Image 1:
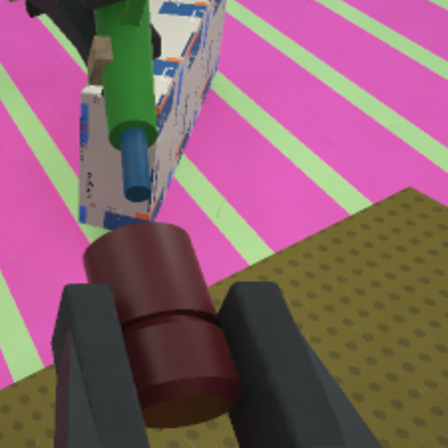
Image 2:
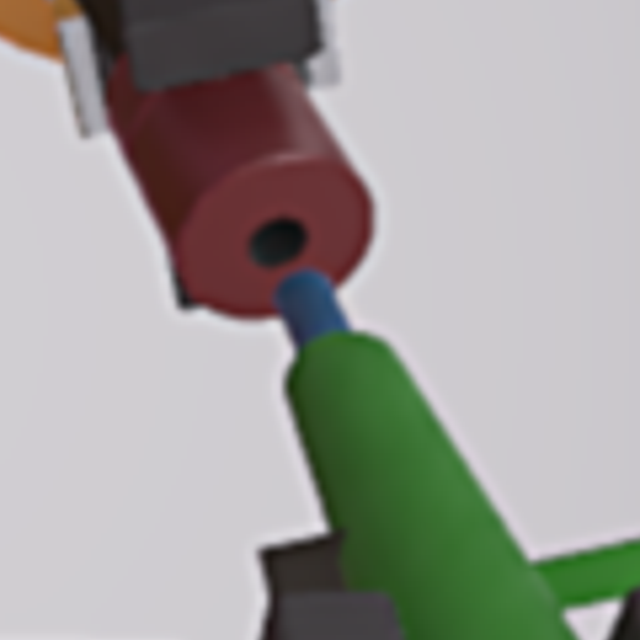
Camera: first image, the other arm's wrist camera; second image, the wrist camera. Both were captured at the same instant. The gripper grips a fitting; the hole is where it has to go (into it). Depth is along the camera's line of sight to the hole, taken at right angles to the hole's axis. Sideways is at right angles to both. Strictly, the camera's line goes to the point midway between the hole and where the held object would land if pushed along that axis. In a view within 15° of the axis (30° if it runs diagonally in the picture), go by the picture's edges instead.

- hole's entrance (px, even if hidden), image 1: (135, 249)
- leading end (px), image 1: (137, 194)
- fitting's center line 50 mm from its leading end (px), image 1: (123, 30)
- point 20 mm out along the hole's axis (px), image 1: (108, 159)
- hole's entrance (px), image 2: (277, 242)
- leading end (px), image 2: (302, 295)
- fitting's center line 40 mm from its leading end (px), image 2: (427, 561)
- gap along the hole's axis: 13 mm
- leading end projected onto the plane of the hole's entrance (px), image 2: (256, 211)
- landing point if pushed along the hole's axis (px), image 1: (156, 252)
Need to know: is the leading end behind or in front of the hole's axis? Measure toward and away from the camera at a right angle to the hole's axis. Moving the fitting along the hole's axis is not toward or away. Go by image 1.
behind
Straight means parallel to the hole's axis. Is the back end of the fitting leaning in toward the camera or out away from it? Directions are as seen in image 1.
away
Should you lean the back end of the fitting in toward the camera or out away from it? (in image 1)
toward
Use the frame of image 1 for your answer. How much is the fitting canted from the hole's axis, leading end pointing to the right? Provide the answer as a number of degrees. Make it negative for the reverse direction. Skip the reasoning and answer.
-9
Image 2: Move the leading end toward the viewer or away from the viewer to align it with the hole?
away
